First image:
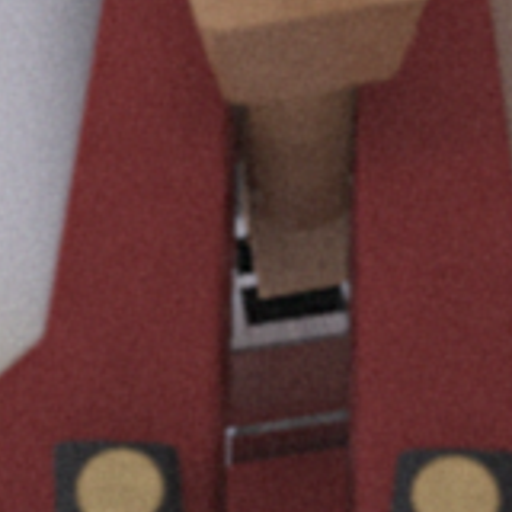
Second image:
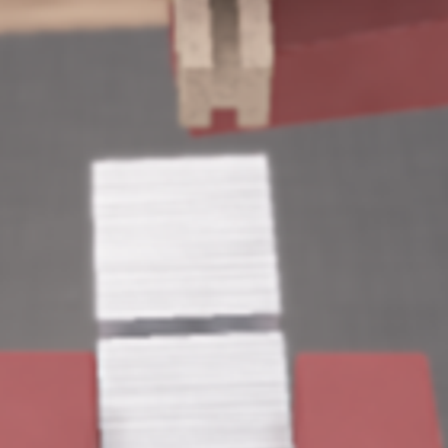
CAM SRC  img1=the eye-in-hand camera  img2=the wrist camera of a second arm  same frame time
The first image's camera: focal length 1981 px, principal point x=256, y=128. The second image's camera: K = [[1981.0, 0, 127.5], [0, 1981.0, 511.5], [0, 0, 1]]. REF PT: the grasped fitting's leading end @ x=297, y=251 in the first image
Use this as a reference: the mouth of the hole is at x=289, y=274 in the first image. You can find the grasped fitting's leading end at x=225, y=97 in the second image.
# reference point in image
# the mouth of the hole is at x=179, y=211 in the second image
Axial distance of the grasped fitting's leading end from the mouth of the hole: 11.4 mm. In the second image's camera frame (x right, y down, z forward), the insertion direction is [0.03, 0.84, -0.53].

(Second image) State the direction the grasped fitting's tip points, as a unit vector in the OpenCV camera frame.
[0.02, 0.85, -0.52]

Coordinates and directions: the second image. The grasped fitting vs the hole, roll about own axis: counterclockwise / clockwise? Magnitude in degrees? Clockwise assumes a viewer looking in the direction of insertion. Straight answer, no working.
1° counterclockwise

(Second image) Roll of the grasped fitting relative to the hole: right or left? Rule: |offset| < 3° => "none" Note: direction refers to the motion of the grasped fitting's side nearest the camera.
none

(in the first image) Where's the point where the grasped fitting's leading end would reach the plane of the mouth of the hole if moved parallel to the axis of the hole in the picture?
x=296, y=319

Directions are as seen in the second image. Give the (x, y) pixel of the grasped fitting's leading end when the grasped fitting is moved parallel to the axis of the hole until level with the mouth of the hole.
x=234, y=208

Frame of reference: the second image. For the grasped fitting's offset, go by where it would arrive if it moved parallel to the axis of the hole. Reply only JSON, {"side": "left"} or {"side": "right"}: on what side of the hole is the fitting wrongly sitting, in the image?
{"side": "right"}

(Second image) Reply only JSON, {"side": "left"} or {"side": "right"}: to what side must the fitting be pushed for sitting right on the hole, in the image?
{"side": "left"}

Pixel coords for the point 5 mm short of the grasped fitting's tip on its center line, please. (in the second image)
x=222, y=50

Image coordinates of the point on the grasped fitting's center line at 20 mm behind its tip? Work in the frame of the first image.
x=294, y=112

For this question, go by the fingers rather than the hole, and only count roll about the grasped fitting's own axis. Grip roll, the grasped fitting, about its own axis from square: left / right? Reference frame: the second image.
right

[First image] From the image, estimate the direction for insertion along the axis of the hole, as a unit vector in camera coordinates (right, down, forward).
[0.01, 0.53, 0.85]
